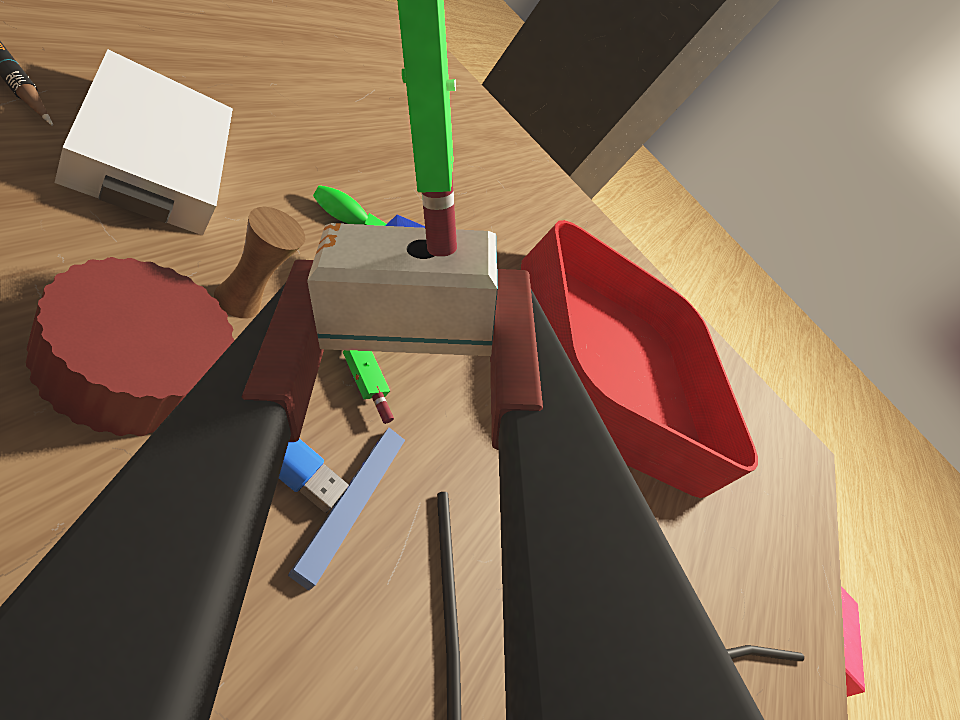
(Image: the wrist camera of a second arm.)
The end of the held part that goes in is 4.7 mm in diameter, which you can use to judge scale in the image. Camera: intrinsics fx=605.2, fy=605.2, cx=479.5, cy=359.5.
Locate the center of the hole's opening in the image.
(423, 248)
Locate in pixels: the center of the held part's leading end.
(442, 249)
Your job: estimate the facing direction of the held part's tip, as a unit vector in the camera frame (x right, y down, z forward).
[0.03, 0.75, 0.66]
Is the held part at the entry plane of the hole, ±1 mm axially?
yes
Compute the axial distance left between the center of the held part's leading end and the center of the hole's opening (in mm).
0.4
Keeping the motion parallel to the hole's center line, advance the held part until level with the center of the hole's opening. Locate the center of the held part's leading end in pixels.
(442, 251)
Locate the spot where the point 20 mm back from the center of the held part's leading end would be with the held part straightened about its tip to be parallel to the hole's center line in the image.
(444, 124)
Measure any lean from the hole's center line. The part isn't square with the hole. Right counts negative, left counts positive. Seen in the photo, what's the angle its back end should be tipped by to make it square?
-5°
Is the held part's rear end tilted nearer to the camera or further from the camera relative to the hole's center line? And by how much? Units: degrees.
5 degrees further
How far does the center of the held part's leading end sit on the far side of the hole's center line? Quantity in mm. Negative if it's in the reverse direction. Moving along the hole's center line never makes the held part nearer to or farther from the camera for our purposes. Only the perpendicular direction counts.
-0.6
